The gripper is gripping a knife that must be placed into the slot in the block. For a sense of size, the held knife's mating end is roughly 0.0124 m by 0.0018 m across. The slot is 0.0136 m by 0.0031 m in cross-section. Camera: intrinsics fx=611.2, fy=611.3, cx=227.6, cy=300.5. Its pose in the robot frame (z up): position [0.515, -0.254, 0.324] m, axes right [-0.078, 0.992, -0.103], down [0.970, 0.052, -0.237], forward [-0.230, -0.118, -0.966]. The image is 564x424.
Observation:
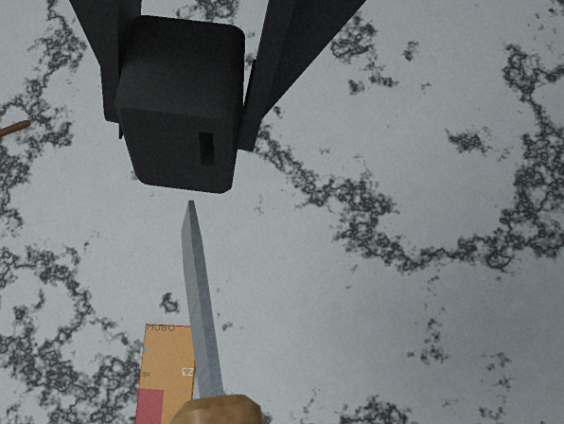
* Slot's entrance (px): (206, 149)
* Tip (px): (187, 216)
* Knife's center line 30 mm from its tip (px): (208, 377)
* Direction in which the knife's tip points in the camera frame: [-0.14, -0.94, 0.32]
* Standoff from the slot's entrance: 23 mm
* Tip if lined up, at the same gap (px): (190, 248)
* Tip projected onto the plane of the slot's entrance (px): (206, 106)
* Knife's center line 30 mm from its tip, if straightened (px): (158, 379)

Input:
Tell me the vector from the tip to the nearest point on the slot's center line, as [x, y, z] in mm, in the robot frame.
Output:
[1.0, -1.9, -15.6]

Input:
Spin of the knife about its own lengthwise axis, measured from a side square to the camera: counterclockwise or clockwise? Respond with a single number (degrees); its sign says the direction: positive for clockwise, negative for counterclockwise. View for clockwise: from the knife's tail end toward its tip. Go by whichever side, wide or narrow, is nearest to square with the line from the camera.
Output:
10.4

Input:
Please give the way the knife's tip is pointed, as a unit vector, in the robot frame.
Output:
[-0.97, -0.23, -0.08]

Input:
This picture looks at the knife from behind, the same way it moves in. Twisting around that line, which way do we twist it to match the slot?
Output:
Counterclockwise.

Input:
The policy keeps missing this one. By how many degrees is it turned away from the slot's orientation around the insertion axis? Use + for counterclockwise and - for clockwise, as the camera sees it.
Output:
-10.7°

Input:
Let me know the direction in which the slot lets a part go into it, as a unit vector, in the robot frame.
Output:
[-1.00, 0.05, -0.07]

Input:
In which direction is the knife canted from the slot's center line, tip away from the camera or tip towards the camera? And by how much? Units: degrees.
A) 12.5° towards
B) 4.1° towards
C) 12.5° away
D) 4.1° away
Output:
D

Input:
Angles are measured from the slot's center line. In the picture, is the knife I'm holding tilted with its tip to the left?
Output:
Yes

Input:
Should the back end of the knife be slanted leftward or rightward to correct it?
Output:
It should be slanted leftward.

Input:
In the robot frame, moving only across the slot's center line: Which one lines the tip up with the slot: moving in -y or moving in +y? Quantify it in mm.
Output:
-y, 2 mm

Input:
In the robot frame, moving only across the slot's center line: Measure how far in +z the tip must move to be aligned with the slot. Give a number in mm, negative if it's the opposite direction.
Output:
-16

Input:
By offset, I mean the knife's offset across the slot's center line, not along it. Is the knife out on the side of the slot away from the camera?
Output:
No

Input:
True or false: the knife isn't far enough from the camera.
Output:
True
